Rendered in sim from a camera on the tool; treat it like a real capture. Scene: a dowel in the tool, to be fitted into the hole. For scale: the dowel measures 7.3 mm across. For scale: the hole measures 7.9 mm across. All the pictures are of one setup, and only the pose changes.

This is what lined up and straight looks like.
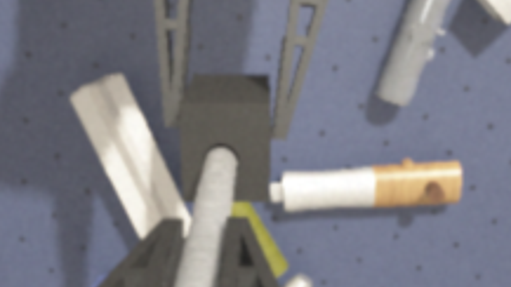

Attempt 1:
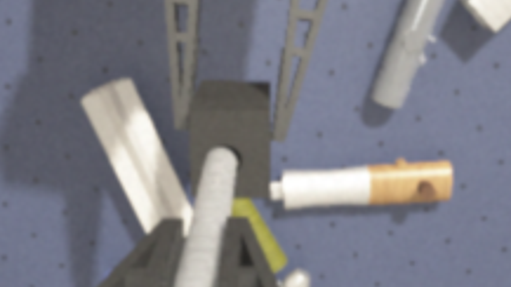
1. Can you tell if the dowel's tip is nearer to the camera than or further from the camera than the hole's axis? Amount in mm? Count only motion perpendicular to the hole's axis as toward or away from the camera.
5.1 mm nearer
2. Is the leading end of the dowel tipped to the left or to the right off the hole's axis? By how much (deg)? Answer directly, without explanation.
0°
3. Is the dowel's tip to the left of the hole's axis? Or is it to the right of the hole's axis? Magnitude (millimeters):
1.2 mm left
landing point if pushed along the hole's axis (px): x=224, y=141
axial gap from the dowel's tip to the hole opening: 18.1 mm

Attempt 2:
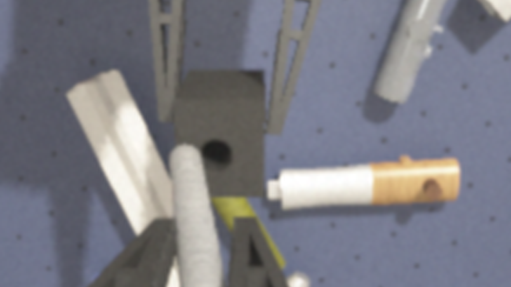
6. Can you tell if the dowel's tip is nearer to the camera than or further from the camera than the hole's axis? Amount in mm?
2.5 mm further
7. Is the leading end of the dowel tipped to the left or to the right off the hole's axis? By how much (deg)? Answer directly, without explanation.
8° left
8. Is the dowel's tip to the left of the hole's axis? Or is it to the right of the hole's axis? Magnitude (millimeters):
6.7 mm left
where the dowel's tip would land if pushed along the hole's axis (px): x=185, y=158
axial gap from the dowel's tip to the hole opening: 1.2 mm

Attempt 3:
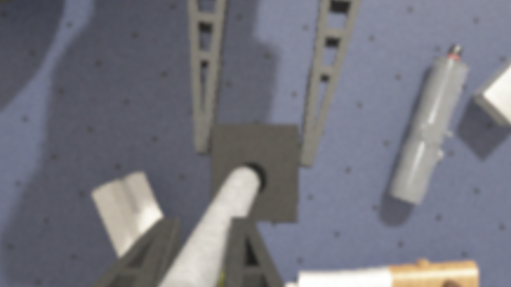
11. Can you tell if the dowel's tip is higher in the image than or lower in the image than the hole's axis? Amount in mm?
0.5 mm lower
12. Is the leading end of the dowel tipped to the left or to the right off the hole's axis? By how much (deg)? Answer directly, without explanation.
5° right
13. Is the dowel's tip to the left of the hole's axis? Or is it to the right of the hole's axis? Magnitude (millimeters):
1.6 mm left
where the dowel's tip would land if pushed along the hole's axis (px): x=243, y=182
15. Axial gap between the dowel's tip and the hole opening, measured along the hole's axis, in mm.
Can't tell exactly when looking along the axis: roughly 0 to 18 mm. A look from the side would help.

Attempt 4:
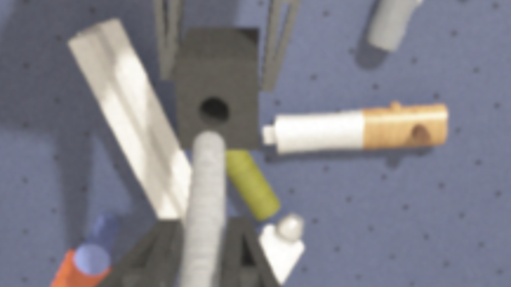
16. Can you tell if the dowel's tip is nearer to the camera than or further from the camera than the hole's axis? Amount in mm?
1.6 mm further
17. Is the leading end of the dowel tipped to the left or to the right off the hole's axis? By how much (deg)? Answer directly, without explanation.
3° left
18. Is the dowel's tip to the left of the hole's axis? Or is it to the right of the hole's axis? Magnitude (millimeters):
0.3 mm right
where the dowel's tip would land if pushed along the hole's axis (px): x=213, y=119
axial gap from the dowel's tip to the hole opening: 19.5 mm
